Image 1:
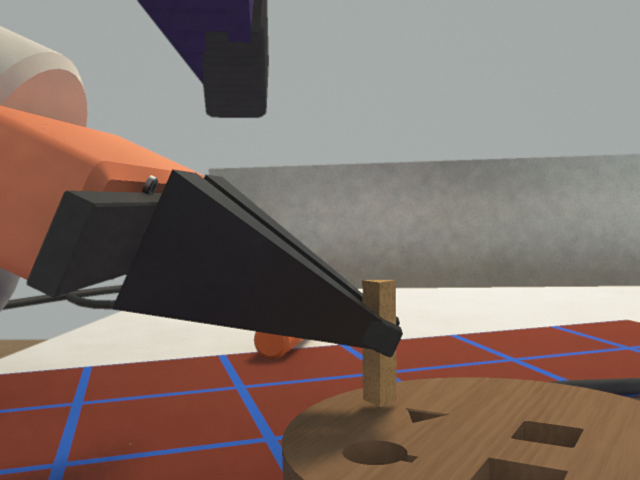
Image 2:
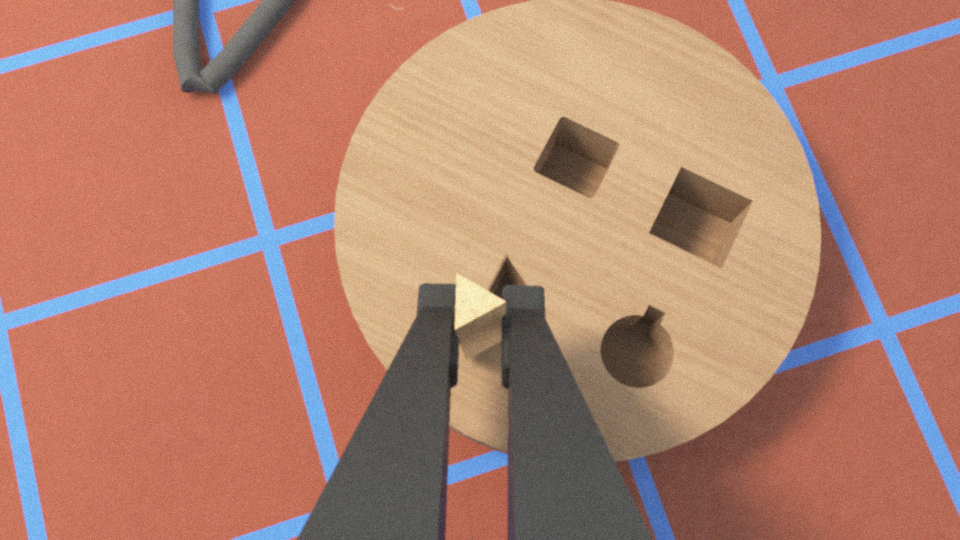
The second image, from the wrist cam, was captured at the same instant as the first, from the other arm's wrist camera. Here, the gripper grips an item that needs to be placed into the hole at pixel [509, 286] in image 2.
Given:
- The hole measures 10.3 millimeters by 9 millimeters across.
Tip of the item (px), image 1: (379, 402)
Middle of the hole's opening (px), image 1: (422, 415)
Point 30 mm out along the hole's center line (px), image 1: (420, 292)
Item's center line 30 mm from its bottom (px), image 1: (379, 283)
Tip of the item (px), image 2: (479, 337)
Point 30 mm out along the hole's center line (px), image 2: (516, 243)
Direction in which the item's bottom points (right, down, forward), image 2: [0.04, 0.26, 0.97]
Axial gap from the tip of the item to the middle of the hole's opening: 0.0016 m
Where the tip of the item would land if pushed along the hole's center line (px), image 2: (479, 338)
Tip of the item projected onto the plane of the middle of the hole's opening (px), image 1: (379, 408)
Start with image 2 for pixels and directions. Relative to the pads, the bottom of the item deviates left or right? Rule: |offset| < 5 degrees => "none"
none
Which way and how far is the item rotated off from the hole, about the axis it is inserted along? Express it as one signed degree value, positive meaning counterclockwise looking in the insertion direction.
+26.3°
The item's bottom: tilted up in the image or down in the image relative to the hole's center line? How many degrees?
Down, 1.1 degrees
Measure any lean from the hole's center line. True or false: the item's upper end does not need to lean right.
false
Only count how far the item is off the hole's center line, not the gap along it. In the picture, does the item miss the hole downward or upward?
It misses downward in the picture.
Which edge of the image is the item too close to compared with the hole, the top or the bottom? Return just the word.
bottom
